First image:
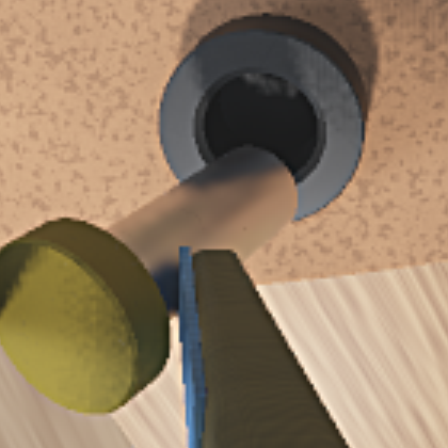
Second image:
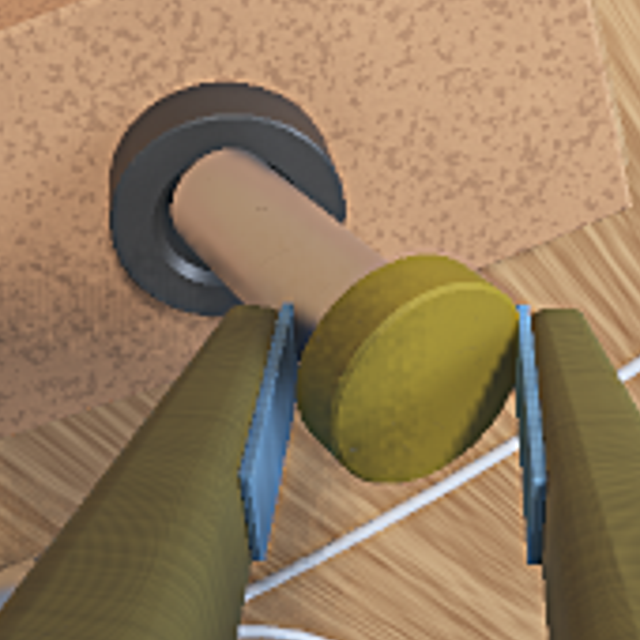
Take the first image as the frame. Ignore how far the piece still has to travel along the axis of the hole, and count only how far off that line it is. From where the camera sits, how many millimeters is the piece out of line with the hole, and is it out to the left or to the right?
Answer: 3.6 mm, to the right
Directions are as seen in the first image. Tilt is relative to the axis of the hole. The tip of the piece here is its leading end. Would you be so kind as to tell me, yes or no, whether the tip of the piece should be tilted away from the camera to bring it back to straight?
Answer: Yes
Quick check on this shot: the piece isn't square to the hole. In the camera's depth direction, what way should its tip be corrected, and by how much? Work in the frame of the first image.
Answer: Away from the camera, 8°
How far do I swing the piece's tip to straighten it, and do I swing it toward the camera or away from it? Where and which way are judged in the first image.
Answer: 8°, away from the camera
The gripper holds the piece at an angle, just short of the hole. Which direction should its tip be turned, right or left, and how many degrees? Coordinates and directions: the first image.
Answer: Left, 19 degrees
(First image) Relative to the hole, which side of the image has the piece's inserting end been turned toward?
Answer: Right
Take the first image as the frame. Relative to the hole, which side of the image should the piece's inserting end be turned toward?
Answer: Left
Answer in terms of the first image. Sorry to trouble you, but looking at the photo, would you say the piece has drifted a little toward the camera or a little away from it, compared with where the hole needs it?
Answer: away
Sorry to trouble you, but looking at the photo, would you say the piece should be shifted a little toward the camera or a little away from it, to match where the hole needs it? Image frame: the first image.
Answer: toward
